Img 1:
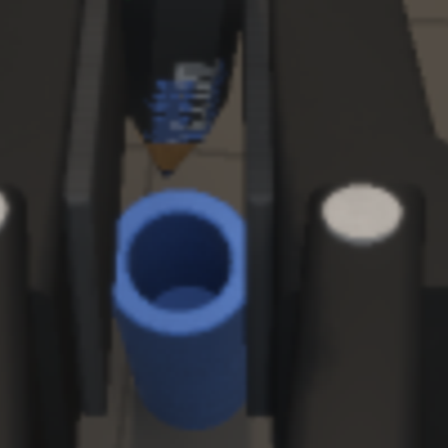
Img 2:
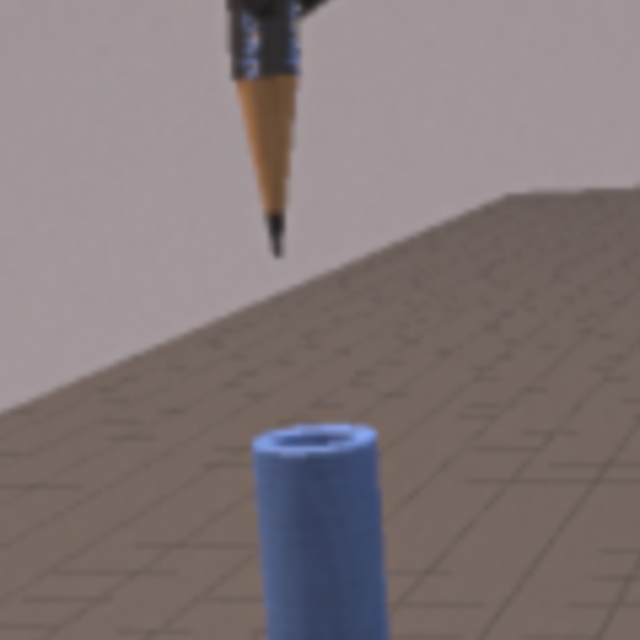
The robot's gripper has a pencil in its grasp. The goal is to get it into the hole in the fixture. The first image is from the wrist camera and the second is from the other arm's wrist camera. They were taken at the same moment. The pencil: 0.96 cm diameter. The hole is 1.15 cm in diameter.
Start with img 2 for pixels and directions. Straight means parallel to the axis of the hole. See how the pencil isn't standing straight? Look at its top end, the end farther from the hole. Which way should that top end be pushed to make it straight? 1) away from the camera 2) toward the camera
2
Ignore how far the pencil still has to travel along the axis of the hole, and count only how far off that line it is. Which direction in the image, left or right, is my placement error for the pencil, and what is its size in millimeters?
Left, 3.1 mm
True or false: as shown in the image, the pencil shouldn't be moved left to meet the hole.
True
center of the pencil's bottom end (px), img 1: (165, 173)
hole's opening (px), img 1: (179, 260)
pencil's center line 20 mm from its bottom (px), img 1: (172, 109)
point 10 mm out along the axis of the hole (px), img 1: (176, 238)
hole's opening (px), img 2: (314, 437)
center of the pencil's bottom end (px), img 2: (277, 256)
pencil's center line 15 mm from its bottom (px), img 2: (270, 141)
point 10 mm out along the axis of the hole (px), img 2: (308, 364)
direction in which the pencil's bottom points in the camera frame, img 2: [0.06, 0.98, 0.19]
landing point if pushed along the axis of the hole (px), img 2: (291, 439)
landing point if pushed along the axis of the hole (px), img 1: (173, 235)
